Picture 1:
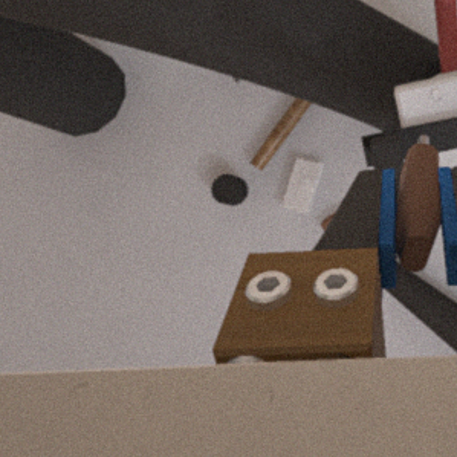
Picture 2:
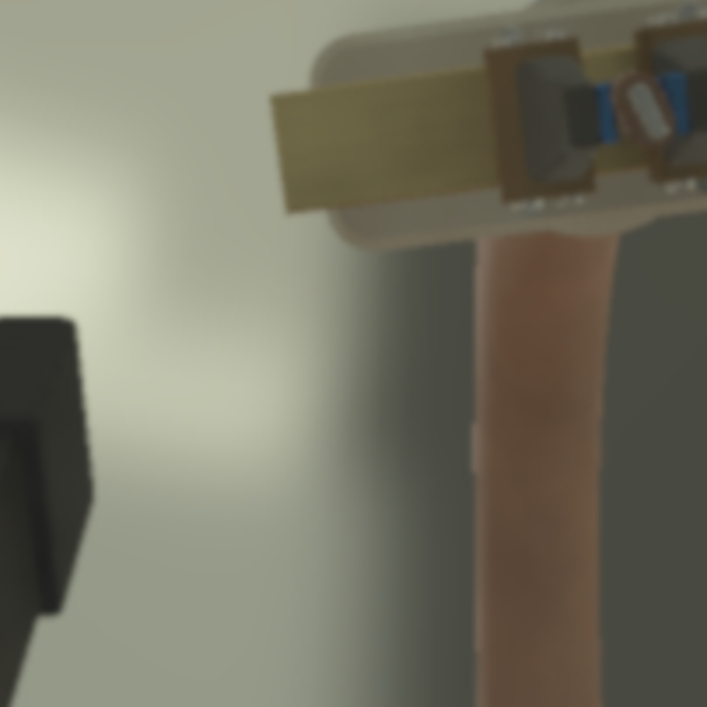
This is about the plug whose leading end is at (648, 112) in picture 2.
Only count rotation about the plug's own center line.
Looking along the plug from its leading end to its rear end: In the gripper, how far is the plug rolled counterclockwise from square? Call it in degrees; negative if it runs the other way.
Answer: +18
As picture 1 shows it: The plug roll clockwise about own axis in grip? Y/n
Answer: Yes
